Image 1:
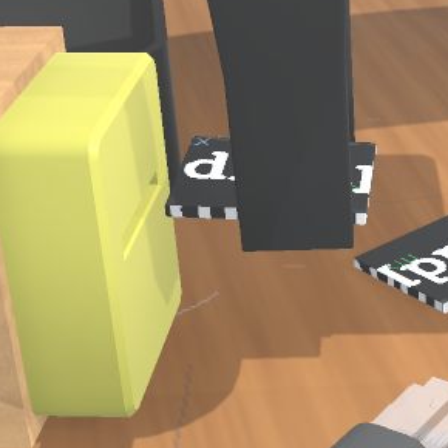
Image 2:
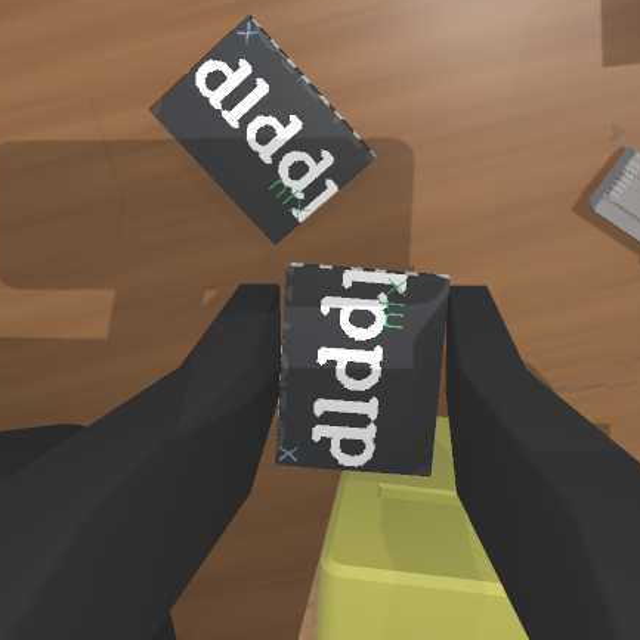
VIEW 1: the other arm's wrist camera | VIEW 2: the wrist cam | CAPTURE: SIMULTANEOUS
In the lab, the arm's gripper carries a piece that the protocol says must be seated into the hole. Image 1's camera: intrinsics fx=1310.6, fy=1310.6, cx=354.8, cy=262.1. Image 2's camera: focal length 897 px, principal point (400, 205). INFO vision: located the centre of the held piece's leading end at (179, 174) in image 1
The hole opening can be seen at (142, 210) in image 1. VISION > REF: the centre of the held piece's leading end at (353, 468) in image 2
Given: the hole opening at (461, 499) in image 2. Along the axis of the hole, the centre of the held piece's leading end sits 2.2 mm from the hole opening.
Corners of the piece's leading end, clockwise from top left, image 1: (192, 136), (193, 146), (165, 216), (164, 205)
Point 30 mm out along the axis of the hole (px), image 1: (335, 210)
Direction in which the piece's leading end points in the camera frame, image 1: [-1.00, -0.04, 0.07]
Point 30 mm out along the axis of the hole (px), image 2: (481, 315)
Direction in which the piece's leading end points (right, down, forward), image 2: [-0.08, 0.97, 0.21]
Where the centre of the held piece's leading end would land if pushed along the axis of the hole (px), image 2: (352, 480)
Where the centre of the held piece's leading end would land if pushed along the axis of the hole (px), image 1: (166, 174)

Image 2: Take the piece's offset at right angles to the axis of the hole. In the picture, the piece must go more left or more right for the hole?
More right

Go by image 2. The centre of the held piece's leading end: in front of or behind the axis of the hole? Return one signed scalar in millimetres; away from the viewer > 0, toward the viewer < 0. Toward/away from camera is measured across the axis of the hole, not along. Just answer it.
2.0

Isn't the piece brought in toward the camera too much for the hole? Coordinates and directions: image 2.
No

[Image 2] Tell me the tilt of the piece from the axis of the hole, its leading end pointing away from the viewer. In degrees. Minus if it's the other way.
-2

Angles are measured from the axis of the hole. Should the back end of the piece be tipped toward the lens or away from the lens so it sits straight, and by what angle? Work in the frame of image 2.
Toward the lens, 2°

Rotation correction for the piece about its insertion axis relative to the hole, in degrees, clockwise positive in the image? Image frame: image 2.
+4

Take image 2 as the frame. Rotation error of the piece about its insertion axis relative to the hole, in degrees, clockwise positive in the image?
-4

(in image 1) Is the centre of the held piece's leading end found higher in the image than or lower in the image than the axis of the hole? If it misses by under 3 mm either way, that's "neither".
Higher

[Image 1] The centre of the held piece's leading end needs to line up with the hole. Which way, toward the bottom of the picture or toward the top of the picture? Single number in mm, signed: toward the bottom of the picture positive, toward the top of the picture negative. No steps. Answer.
5.7
